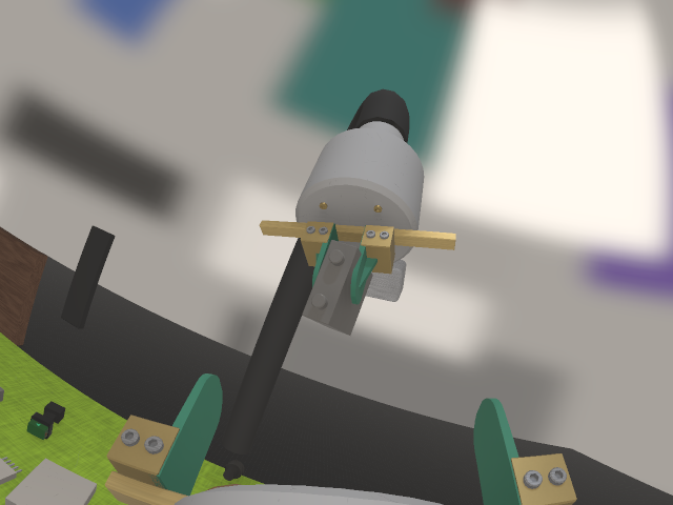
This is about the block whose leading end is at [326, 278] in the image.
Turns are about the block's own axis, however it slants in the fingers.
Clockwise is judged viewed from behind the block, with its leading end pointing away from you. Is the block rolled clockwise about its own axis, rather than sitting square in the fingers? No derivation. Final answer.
No
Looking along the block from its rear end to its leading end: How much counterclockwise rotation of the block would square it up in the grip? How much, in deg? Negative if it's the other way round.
-12
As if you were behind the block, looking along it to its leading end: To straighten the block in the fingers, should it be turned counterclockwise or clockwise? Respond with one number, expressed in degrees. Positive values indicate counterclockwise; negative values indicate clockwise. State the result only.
-12
